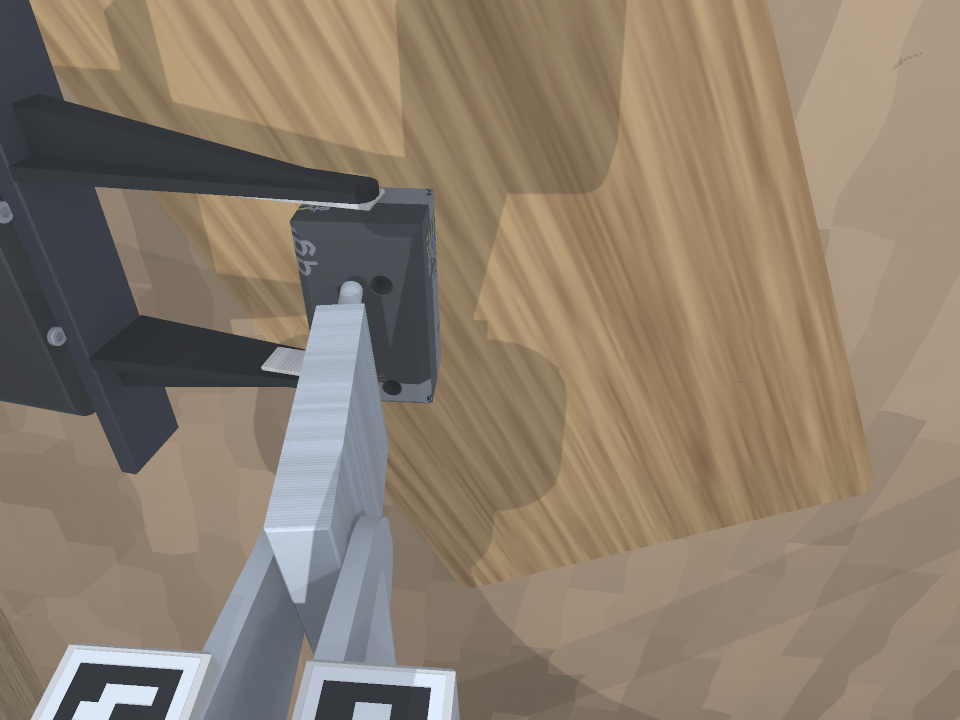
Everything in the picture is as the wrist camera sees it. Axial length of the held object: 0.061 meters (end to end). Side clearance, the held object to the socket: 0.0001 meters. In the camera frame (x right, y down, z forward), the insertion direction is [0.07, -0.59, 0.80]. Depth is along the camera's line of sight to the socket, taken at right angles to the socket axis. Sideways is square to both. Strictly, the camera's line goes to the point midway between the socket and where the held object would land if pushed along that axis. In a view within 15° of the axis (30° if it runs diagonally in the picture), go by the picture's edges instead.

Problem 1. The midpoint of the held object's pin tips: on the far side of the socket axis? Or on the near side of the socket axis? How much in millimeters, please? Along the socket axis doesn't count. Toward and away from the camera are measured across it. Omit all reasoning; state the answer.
0 mm
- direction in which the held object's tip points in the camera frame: [-0.03, -0.66, 0.75]
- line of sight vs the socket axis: 36.6°
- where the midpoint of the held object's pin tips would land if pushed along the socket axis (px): (365, 330)
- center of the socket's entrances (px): (386, 339)
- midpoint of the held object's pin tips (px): (361, 340)

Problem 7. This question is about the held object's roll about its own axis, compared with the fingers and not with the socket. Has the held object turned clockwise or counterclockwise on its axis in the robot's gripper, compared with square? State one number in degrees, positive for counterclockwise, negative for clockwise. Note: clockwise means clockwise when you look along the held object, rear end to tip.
0.9

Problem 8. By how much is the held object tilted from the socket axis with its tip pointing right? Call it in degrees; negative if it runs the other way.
-7.4

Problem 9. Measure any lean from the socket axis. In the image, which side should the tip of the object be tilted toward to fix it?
Right

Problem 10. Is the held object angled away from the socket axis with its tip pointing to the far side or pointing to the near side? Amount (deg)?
near side, 2.7°

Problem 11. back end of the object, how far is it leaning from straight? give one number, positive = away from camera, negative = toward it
+2.7°
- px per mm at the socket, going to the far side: 3.7
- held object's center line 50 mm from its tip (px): (331, 542)
